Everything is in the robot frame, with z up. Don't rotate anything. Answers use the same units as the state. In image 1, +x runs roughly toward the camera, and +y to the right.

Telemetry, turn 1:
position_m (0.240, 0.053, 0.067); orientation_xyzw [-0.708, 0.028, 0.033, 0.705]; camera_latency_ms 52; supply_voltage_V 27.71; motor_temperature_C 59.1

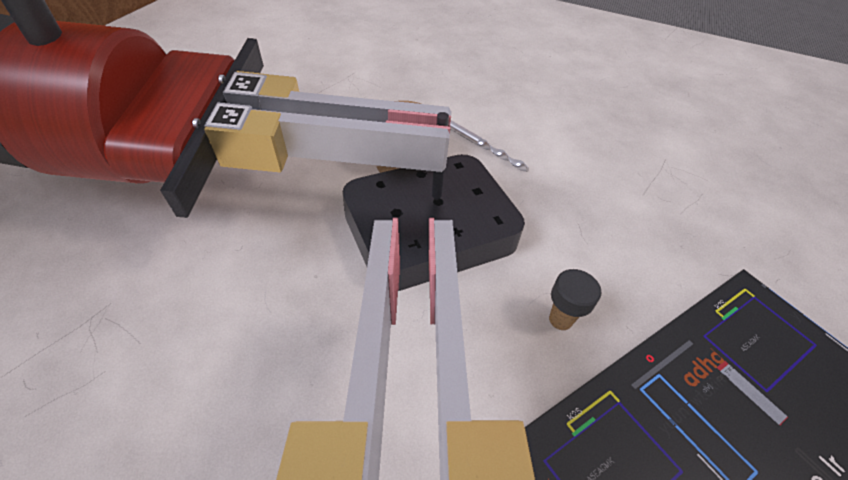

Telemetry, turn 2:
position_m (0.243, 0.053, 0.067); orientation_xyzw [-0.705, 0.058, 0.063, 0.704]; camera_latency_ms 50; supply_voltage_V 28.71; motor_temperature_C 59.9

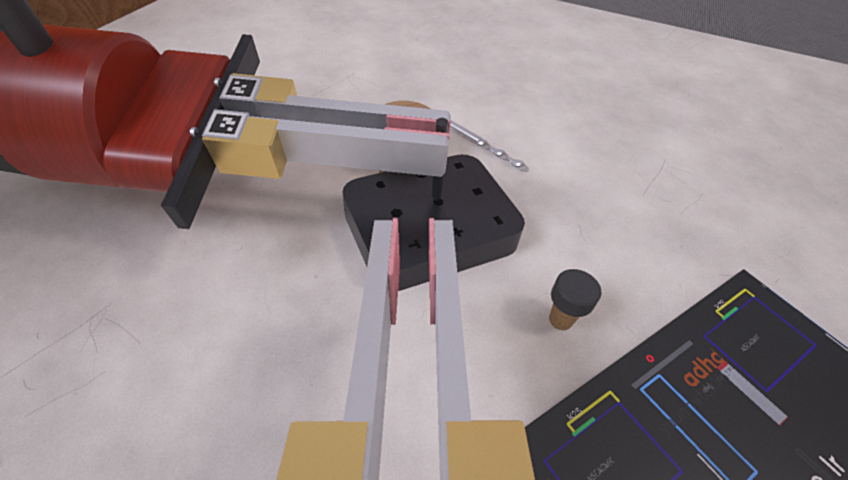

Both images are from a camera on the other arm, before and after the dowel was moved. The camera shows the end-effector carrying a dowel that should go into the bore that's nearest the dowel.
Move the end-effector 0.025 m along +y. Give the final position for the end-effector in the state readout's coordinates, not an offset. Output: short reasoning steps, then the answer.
Now at (0.243, 0.053, 0.067)
Move by (0.000, 0.025, 0.000)
x: 0.243 + 0.000 = 0.243
y: 0.053 + 0.025 = 0.078
z: 0.067 + 0.000 = 0.067
Answer: (0.243, 0.078, 0.067)
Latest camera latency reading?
50 ms
